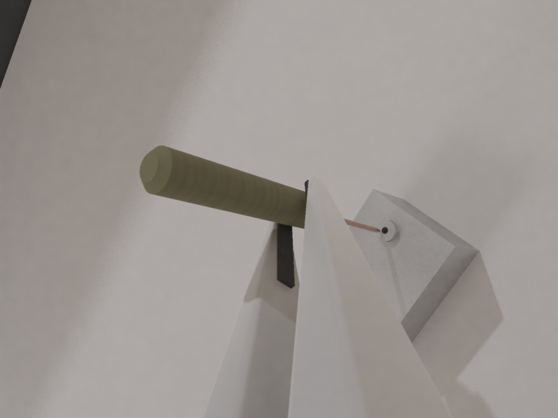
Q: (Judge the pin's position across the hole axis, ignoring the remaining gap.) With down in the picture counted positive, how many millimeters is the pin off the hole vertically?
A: 1 mm
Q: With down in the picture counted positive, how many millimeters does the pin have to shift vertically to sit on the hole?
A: -1 mm
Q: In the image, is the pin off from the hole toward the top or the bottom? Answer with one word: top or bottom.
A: bottom
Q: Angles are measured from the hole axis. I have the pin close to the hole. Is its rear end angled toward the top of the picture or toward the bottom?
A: Top
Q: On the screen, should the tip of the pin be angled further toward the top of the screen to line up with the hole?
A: Yes
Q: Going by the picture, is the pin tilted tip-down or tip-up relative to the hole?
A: tip-down
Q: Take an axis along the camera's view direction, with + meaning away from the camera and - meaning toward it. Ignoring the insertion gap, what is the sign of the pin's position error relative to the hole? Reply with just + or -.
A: +
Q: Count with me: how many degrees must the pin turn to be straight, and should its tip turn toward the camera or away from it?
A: 3 degrees, away from the camera.
